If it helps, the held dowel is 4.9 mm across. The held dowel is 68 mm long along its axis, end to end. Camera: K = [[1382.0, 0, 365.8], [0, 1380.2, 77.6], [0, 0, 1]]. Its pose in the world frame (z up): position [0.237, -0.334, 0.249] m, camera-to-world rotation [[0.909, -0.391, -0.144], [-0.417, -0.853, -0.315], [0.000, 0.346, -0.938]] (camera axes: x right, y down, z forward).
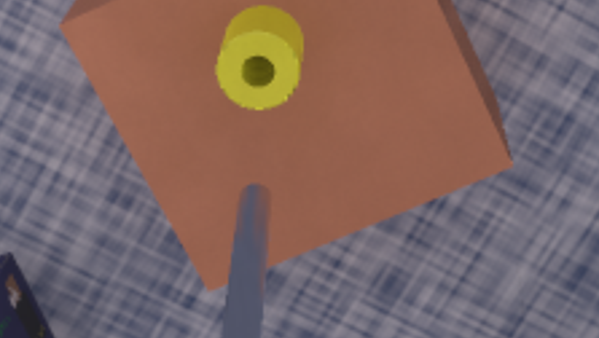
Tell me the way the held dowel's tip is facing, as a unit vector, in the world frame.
[0.04, 0.11, -0.99]

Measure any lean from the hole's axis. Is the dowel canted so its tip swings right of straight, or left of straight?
Left

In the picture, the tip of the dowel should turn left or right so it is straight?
right

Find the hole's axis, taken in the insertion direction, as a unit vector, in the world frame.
[0.00, 0.00, -1.00]

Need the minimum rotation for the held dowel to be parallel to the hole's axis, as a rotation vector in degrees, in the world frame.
[-7, 2, 0]

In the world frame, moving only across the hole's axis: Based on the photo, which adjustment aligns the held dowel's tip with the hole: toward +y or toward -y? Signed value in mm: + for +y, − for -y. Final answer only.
+10.1

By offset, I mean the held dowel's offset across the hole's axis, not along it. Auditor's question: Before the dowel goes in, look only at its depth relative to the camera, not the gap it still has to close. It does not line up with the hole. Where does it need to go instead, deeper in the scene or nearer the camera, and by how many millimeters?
Nearer the camera, 10.1 mm

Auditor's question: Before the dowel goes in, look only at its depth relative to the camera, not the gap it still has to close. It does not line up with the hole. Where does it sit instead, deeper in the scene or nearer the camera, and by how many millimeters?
Deeper in the scene, 10.1 mm

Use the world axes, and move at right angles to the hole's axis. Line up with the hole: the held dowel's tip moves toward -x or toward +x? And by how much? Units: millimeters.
3.4 mm +x

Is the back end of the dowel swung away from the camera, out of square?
Yes

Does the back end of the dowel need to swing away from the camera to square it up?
No

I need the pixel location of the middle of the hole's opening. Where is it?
(258, 71)

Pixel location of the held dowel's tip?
(255, 198)

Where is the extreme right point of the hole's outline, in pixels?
(274, 74)

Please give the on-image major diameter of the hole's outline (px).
34

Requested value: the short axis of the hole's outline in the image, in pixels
32

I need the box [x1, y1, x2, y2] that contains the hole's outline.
[241, 55, 275, 87]

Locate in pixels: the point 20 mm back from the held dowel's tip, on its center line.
(247, 279)

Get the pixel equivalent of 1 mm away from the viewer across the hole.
6.0

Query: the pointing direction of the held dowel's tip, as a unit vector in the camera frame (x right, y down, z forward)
[-0.01, -0.45, 0.89]

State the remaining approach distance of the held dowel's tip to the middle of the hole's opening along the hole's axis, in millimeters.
23.9 mm

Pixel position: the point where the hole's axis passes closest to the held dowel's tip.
(245, 129)

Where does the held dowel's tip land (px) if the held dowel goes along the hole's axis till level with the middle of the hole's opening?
(267, 133)
